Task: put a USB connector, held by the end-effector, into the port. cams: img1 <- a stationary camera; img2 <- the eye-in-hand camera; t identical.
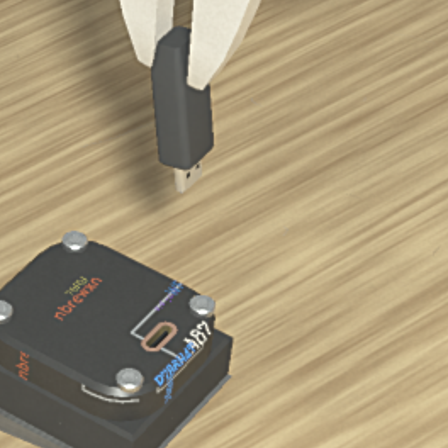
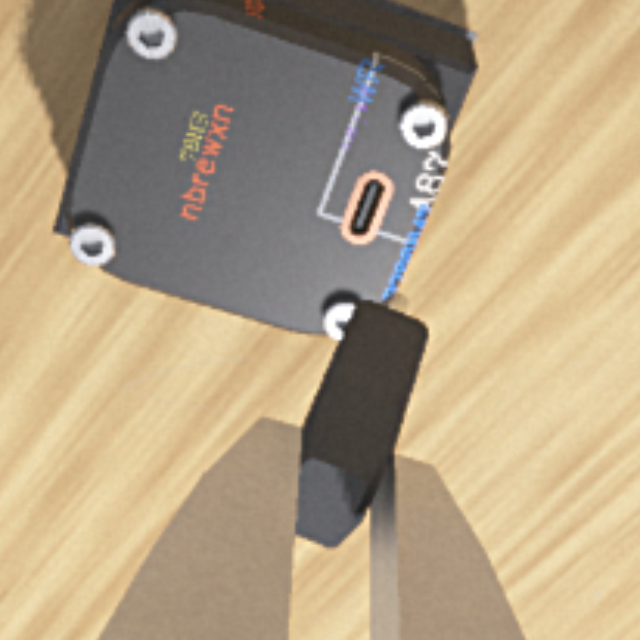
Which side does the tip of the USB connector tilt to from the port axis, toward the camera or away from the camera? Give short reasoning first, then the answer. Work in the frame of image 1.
If it were straight, the USB connector would be seen about 50° from end-on
It's seen about 56° from end-on
Its back end leans 56 - 50 = 6° away from the camera, so its tip points toward the camera
Answer: toward

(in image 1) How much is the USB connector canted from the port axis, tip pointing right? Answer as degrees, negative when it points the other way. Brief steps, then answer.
Tip at (189, 182)
30 mm back along its center line: (178, 59)
If it were straight, that would be at (202, 68)
The difference has a component of 25.0 px left
At about 4.95 px/mm, that's 25.0 / 4.95 = 5.1 mm
Its back end leans asin(5.1 / 30) = 10° that way, so its tip points right
Answer: 10

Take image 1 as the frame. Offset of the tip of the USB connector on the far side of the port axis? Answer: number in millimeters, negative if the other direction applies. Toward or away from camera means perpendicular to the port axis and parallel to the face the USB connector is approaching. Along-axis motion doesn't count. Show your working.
Image 1: tip at (189, 182), port at (159, 336)
Image 2: tip at (388, 325), port at (366, 208)
Let g be the gap along the axis, d the offset away from image 1's camera, and s the offset to the right in image 1
s ≈ 2.4 mm
In image 1 it looks 33.0 mm out along the axis: 0.72 g + 0.69 d = 33.0
In image 2 it looks 12.2 mm out along the axis: 0.42 g - 0.9 d - 0.11 s = 12.2
Solving: g = 40.8 mm, d = 5.2 mm
Answer: 5.2
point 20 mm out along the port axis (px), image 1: (166, 270)
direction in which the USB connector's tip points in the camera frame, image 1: [0.10, 0.76, 0.65]
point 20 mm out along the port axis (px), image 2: (369, 278)
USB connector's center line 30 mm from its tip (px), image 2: (334, 472)
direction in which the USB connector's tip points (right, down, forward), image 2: [0.16, -0.46, 0.87]
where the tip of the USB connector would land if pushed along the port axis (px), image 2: (379, 170)
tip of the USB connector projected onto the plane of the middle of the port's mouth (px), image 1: (171, 322)

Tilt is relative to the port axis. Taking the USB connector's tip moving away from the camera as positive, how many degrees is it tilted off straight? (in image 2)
5°

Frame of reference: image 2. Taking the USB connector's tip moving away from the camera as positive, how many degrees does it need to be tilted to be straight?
-5°

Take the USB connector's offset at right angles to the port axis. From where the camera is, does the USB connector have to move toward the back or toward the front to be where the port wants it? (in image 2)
back

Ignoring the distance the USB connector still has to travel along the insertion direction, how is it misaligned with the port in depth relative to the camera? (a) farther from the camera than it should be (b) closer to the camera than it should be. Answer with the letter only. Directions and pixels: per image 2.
b
